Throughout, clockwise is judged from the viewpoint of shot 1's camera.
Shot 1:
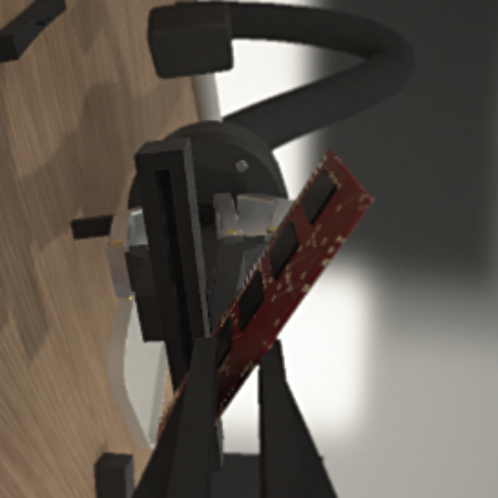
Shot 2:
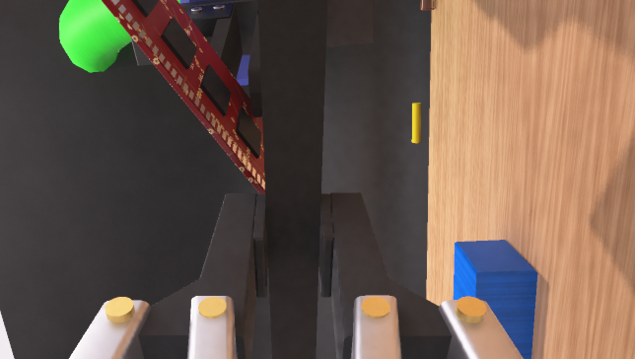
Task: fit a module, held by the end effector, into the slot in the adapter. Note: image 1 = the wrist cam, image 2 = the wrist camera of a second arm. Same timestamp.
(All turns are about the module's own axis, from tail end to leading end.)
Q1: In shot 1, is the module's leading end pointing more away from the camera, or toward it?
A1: Away
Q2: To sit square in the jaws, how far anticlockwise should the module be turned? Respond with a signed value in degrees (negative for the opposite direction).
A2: 28
